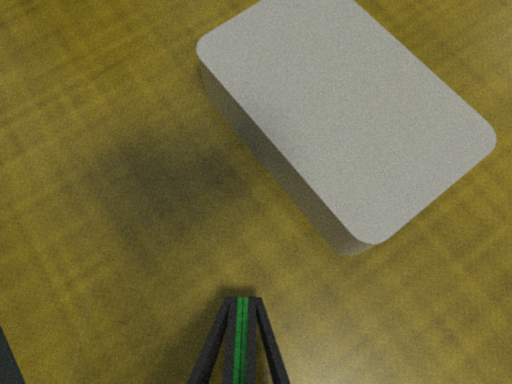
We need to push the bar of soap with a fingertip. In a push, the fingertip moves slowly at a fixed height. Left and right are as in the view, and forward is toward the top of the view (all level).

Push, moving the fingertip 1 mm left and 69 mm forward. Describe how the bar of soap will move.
It slides, and turns clockwise by about 20° (seen from above).

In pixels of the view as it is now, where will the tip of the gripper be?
[242, 87]

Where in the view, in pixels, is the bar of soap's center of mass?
[330, 111]

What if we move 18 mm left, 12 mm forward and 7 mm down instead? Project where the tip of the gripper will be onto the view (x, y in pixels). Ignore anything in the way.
[186, 262]

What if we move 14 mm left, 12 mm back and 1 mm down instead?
[189, 349]

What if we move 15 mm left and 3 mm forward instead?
[189, 293]

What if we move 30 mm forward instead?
[244, 197]

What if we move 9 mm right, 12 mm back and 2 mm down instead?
[275, 349]

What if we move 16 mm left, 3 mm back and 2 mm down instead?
[184, 313]

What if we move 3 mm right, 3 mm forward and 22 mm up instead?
[254, 287]
